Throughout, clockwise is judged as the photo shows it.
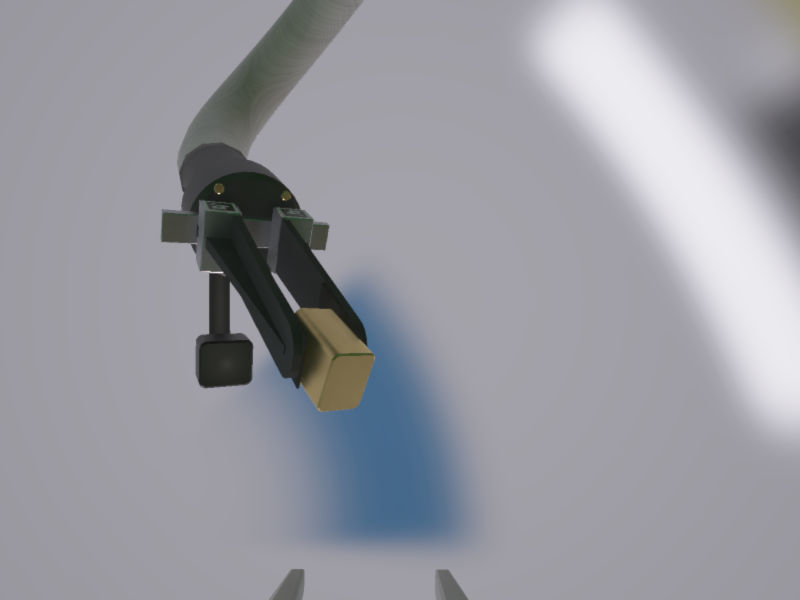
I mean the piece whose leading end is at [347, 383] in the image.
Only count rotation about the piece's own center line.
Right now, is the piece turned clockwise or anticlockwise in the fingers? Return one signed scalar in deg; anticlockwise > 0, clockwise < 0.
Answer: -6.0
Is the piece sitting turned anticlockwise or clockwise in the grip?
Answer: Clockwise
